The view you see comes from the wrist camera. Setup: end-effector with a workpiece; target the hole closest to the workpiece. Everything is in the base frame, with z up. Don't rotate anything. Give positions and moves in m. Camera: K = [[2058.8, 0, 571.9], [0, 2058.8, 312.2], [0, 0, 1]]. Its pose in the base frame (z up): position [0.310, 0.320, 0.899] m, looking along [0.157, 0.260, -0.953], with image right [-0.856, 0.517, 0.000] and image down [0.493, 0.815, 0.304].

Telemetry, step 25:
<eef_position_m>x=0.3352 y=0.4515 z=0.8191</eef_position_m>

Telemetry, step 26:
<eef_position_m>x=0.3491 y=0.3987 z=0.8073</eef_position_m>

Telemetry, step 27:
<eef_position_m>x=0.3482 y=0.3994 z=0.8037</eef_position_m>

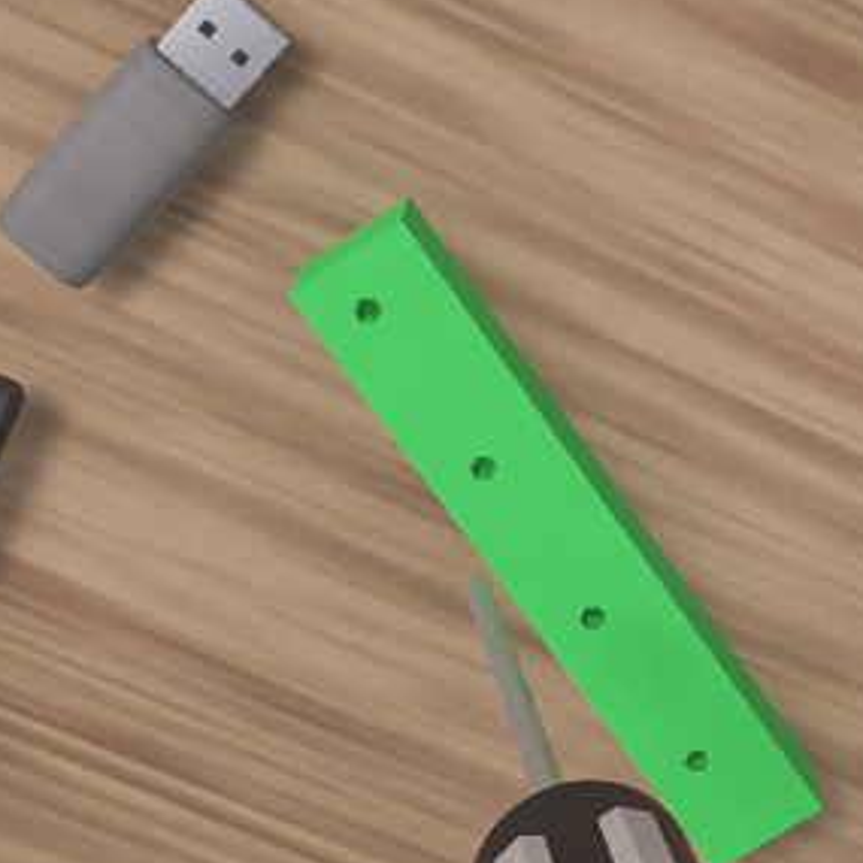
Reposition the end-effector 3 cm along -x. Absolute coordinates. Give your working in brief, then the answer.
Now at x=0.3482 y=0.3994 z=0.8037
Move by x=-0.0300 y=0.0000 z=0.0000
x: 0.3482 - 0.0300 = 0.3182
y: 0.3994 + 0.0000 = 0.3994
z: 0.8037 + 0.0000 = 0.8037
Answer: x=0.3182 y=0.3994 z=0.8037
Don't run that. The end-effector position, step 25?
x=0.3352 y=0.4515 z=0.8191
